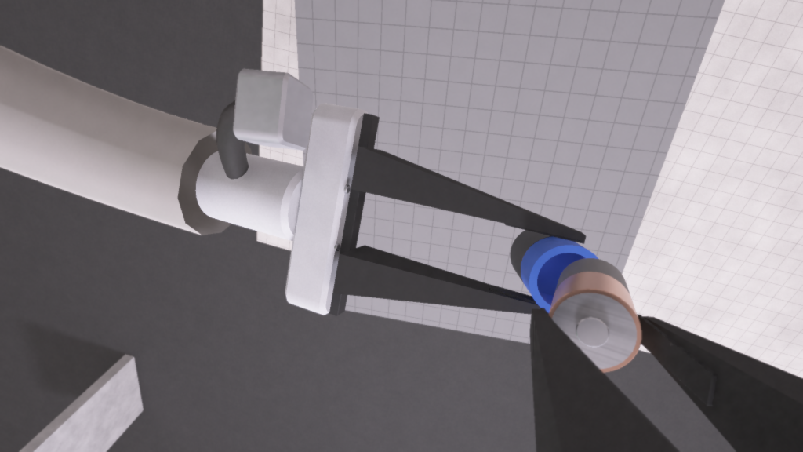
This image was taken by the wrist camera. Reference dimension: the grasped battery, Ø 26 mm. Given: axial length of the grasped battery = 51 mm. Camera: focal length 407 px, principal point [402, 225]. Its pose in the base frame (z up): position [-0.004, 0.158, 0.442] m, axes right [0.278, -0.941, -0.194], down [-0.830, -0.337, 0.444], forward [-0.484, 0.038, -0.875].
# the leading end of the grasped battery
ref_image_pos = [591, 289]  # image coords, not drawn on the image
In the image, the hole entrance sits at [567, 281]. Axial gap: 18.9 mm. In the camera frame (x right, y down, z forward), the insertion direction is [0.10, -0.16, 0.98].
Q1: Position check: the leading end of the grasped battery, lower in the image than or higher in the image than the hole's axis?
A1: Higher
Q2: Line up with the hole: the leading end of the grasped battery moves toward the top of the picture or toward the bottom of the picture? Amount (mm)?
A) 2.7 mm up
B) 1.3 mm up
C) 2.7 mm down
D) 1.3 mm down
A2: C
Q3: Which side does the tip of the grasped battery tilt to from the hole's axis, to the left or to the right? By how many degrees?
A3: 18.9° right
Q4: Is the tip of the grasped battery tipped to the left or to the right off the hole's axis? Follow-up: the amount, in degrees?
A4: 18.9° right
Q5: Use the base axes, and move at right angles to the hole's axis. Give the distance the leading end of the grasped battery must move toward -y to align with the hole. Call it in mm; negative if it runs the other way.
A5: -2.8
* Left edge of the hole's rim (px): [537, 280]
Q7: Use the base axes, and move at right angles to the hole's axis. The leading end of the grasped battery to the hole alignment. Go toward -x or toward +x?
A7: -x
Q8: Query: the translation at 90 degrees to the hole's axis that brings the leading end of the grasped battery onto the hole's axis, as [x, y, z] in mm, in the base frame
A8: [-3.6, 2.8, 1.2]
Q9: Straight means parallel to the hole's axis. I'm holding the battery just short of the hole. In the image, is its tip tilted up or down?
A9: Down
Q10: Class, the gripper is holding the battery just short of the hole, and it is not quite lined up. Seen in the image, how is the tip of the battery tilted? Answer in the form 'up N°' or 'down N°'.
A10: down 1.9°
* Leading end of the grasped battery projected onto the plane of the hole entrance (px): [576, 276]
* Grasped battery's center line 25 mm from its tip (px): [591, 306]
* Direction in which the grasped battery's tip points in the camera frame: [0.41, -0.11, 0.90]
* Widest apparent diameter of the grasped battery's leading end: 70 px
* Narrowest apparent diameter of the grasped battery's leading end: 61 px
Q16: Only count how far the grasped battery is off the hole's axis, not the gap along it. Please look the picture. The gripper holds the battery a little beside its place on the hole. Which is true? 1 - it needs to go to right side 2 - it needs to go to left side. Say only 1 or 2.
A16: 2
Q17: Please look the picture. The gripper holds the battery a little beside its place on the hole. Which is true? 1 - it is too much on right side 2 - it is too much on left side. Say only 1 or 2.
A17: 1
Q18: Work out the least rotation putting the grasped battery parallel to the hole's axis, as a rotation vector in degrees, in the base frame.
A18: [18, 4, -6]
